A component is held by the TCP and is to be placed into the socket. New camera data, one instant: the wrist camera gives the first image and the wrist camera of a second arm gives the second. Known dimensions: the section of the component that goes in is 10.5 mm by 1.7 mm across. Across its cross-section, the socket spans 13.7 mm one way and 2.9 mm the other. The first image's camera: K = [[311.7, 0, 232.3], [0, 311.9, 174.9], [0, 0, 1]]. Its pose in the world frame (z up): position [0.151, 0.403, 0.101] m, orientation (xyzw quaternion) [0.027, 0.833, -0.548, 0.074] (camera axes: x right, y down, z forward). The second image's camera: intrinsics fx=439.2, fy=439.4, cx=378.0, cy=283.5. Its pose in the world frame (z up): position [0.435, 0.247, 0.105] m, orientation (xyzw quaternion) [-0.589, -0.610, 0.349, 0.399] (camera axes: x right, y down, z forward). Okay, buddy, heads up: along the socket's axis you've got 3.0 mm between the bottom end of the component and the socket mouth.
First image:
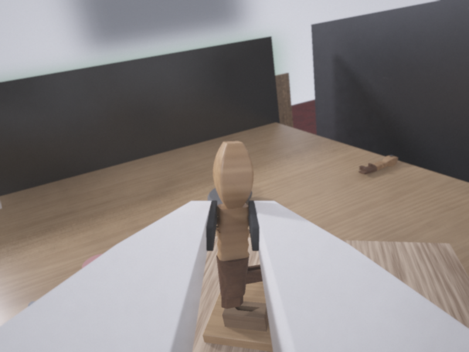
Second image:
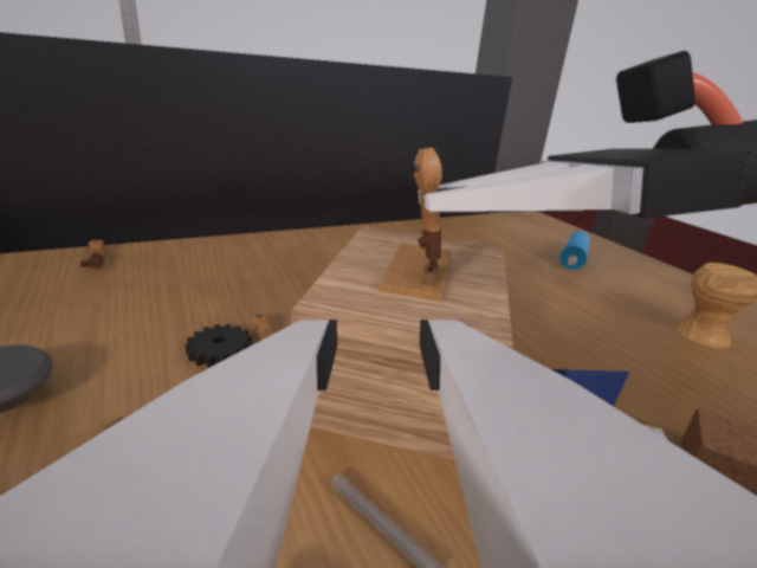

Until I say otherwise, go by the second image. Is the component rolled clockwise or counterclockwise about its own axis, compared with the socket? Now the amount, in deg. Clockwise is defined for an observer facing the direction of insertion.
Counterclockwise, 33°

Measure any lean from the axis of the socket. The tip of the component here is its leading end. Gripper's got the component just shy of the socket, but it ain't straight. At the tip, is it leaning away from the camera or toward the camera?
Toward

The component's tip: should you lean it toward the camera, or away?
away

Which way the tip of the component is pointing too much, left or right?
It points too much to the right.

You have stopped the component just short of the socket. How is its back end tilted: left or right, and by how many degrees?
Left, 11°

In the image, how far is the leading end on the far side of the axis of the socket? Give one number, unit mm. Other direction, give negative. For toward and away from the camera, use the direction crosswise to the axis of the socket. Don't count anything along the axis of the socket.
-5

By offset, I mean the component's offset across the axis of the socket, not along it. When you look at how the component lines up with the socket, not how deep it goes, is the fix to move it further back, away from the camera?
Yes

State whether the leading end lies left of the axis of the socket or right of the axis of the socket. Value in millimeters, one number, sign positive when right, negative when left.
2

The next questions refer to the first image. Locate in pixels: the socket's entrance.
(245, 308)

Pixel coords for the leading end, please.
(232, 306)

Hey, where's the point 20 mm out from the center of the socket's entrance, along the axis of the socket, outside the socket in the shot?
(238, 274)

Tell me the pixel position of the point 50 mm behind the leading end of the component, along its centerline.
(232, 202)

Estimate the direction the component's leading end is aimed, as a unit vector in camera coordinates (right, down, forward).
[0.00, 0.97, 0.23]

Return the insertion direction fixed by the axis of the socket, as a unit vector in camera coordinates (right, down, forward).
[0.15, 0.91, 0.39]

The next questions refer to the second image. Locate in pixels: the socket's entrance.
(430, 268)

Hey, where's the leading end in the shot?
(434, 268)

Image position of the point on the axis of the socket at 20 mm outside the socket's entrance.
(434, 240)

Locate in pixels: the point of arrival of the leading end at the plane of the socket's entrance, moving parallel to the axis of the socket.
(433, 272)

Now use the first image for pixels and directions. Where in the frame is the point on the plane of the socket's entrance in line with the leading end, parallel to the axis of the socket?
(233, 311)
